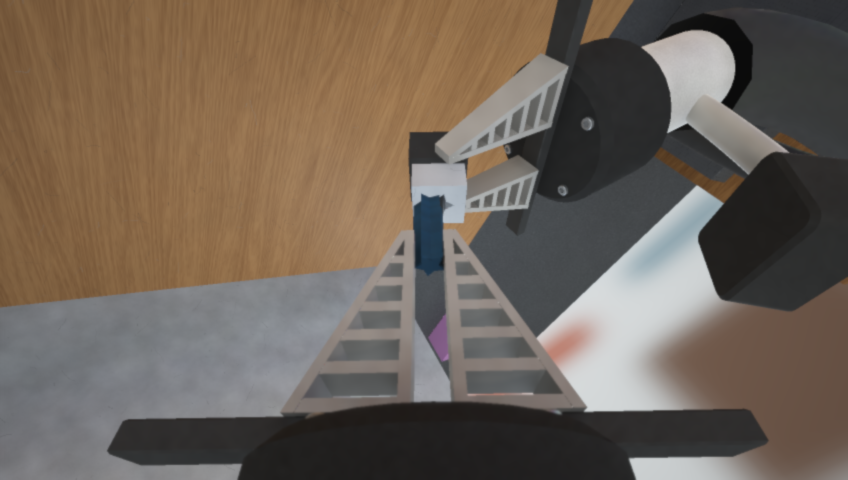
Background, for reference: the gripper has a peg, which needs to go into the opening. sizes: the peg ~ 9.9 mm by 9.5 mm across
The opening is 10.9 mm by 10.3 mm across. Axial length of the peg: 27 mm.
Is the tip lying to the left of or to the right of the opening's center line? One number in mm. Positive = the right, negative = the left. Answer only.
-4

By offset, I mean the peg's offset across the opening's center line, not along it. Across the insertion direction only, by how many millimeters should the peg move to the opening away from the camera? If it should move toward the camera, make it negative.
+10 mm

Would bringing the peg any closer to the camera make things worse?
Yes

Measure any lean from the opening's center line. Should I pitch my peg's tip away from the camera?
No.

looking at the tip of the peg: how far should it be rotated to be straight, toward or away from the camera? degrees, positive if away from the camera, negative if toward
-3°

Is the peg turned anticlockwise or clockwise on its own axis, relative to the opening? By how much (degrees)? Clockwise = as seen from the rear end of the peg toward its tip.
26° clockwise

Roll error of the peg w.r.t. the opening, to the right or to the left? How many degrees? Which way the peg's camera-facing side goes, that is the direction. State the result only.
26° right
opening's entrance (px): (438, 205)
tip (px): (428, 203)
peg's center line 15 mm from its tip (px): (429, 234)
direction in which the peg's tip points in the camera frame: [-0.01, -0.73, 0.69]
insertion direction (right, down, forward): [0.00, -0.76, 0.65]
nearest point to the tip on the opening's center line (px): (439, 223)
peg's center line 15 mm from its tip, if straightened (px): (428, 236)
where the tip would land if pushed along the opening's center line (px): (428, 184)
